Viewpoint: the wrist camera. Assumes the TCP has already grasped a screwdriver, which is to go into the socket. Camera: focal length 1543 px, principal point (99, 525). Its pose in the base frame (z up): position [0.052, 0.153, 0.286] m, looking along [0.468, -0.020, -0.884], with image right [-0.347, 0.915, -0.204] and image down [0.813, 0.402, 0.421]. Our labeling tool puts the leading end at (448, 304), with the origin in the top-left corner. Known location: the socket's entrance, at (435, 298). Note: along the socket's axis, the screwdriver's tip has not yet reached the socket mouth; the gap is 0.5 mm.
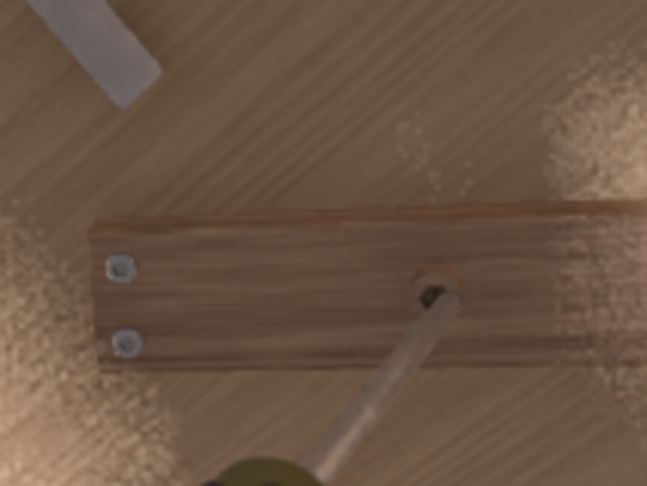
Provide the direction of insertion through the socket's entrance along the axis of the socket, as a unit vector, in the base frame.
[0.00, 0.00, -1.00]
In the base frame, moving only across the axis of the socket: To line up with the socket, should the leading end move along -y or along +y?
-y
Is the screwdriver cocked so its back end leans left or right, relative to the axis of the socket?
Left
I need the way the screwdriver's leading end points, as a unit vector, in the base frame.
[-0.10, 0.20, -0.98]
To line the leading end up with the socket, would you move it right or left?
Left
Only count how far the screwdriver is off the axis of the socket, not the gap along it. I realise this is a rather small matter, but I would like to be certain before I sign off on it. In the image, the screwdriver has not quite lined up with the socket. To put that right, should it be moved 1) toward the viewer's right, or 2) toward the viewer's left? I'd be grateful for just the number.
2
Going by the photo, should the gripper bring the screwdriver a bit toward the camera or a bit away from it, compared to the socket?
A bit toward the camera, 0.8 mm.
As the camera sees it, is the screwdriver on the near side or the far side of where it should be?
the far side
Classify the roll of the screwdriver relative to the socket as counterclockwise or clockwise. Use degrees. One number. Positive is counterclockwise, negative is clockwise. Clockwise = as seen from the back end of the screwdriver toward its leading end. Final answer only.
-5
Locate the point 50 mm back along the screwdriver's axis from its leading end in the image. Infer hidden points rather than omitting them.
(353, 424)
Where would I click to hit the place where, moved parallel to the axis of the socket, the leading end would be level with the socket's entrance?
(448, 303)
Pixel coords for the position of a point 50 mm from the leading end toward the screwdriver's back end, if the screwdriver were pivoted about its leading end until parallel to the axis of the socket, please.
(446, 427)
